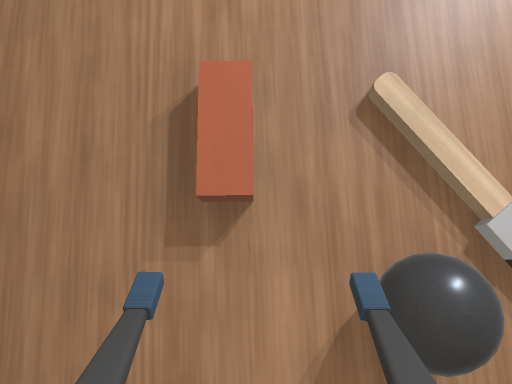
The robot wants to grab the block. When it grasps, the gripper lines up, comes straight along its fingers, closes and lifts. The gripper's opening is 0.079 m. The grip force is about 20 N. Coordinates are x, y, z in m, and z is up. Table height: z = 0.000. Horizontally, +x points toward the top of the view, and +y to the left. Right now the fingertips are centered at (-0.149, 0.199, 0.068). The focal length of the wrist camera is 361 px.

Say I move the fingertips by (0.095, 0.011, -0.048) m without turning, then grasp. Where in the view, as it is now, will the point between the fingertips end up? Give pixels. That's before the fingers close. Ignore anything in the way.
(239, 112)

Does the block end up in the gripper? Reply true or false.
true

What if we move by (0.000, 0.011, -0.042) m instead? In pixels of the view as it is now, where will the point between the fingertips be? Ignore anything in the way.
(235, 274)

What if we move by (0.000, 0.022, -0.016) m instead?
(209, 276)

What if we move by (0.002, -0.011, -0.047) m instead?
(276, 269)

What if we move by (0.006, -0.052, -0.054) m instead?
(346, 263)
